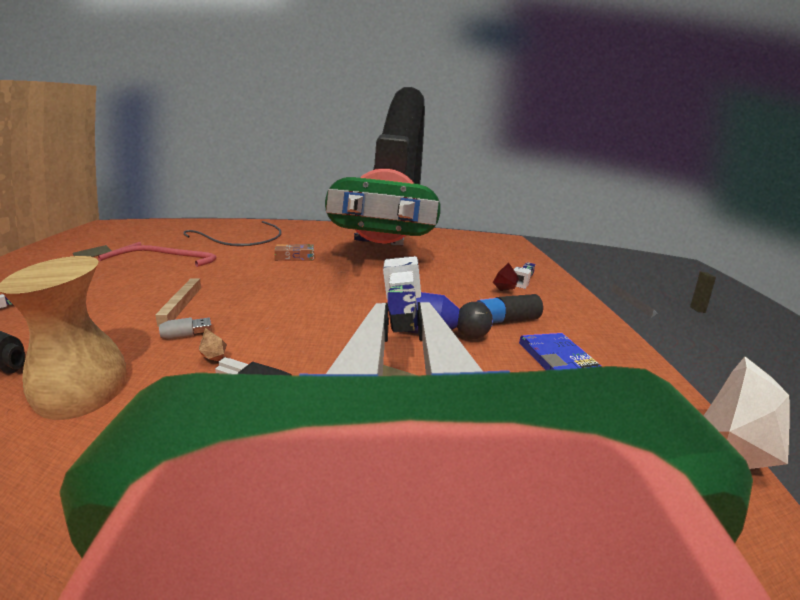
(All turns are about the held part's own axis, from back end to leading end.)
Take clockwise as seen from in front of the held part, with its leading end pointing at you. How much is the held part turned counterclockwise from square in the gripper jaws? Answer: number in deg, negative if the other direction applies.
-5
